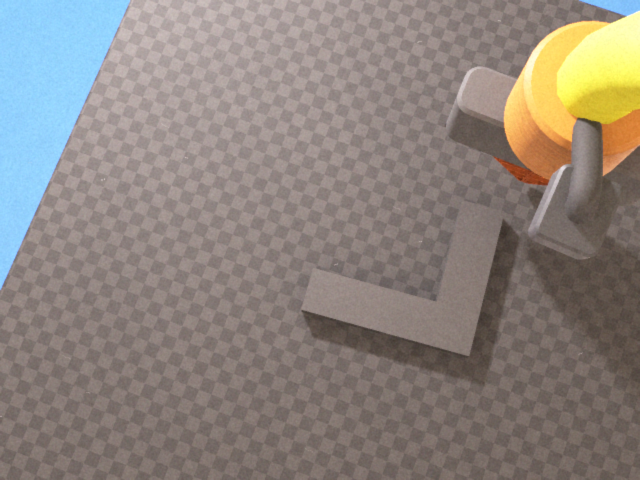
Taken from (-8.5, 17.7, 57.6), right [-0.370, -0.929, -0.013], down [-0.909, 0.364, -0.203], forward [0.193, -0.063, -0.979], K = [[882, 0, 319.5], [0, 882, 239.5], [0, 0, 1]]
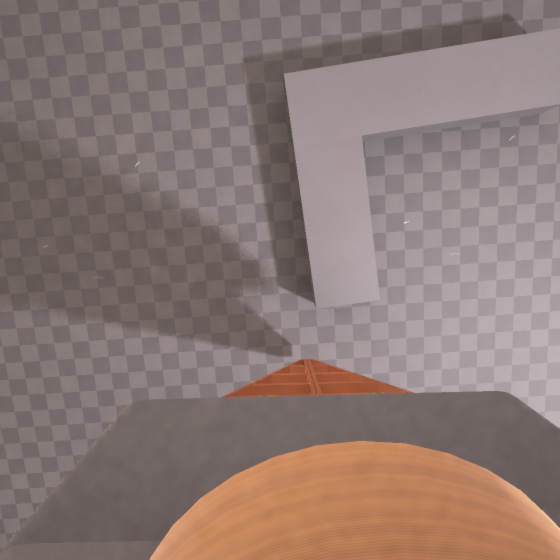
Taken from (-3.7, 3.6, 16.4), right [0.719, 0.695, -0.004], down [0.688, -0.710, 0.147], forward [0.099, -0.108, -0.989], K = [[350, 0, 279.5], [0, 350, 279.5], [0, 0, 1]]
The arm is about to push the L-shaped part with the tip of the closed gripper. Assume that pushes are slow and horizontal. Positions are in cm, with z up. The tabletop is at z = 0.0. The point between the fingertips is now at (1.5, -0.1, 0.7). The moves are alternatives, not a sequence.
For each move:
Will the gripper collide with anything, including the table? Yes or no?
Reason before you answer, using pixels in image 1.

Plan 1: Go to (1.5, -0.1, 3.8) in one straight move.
Path of the gripper's tip: (523, 178) to (534, 165)
Height above the table: 0.7 cm to 3.8 cm
Nothing is in the way.
Answer: No

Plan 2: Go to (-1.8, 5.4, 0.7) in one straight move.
Path of the gripper's tip: (523, 178) to (467, 254)
Height above the table: 0.7 cm to 0.7 cm
After 2.6 cm, a finger hits the L-shaped part at (504, 212).
Answer: Yes

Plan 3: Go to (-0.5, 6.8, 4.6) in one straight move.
Path of the gripper's tip: (523, 178) to (448, 230)
Height above the table: 0.7 cm to 4.6 cm
Nothing is in the way.
Answer: No

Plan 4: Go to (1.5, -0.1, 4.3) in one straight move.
Path of the gripper's tip: (523, 178) to (536, 162)
Height above the table: 0.7 cm to 4.3 cm
Nothing is in the way.
Answer: No
